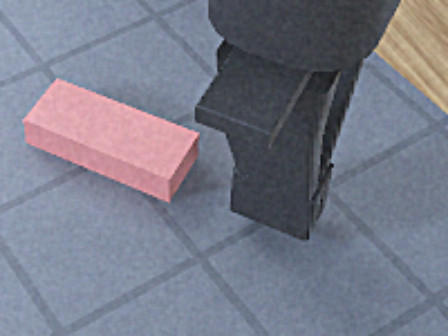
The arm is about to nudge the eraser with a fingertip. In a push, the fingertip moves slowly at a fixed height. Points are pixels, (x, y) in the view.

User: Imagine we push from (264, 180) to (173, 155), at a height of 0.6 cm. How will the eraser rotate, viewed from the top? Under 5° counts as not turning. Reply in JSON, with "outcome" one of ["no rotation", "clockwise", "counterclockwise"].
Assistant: {"outcome": "no rotation"}
